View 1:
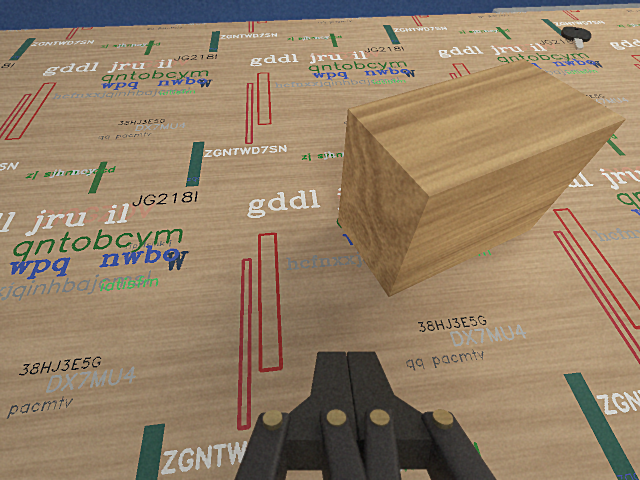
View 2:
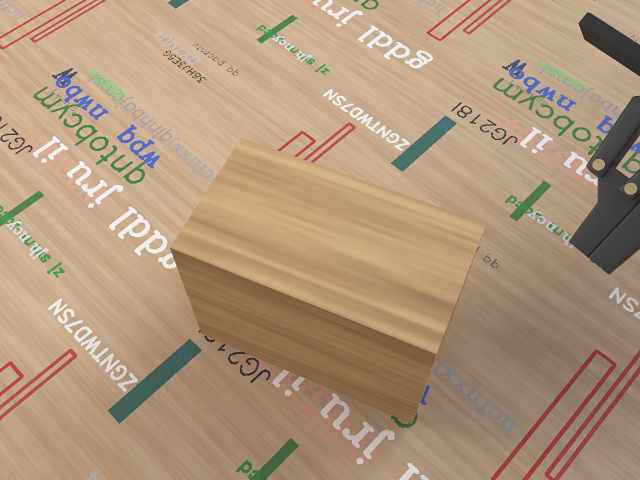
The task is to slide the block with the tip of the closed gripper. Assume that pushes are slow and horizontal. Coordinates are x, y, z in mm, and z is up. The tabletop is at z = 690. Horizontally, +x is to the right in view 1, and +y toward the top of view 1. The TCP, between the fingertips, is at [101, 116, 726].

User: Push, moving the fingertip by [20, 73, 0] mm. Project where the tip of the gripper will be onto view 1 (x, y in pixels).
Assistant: [382, 199]

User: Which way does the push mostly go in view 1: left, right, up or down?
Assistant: up

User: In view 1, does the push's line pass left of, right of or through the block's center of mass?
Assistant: Left of it

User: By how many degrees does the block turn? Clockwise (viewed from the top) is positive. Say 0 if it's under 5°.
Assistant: 10
